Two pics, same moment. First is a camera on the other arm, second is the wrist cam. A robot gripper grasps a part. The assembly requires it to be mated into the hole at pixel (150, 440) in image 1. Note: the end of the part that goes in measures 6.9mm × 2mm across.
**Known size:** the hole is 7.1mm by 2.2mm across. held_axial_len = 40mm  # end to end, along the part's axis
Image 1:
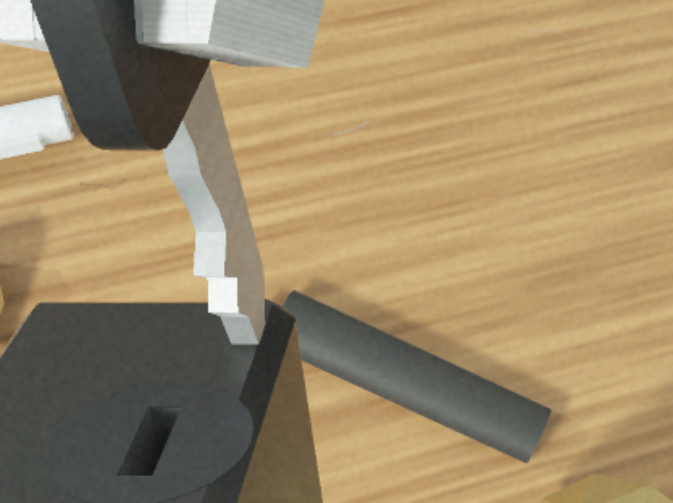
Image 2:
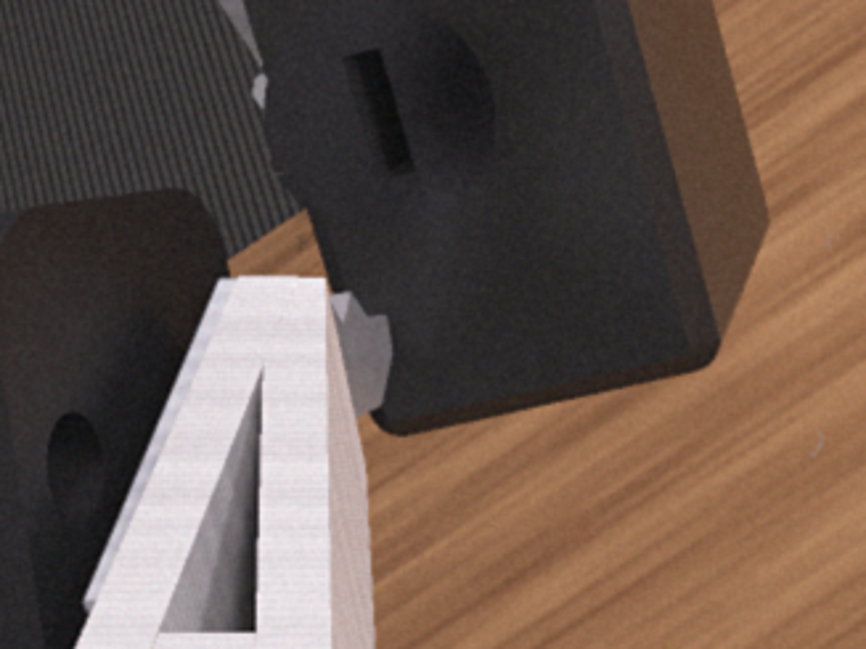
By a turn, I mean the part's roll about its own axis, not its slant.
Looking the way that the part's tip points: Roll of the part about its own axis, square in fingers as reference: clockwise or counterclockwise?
counterclockwise
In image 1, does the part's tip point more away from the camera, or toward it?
away
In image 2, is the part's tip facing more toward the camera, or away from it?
away
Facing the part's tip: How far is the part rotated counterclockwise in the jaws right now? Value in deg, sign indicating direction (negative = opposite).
-9.7
